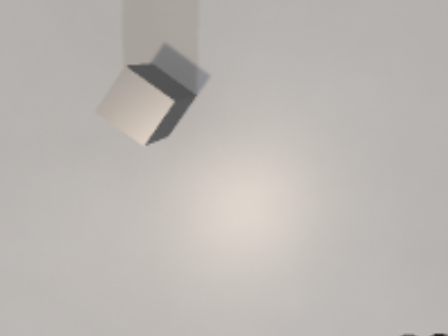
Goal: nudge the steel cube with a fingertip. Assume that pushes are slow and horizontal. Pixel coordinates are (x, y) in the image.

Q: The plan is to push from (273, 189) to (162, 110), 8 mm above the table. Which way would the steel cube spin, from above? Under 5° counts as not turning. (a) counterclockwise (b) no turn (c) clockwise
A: b
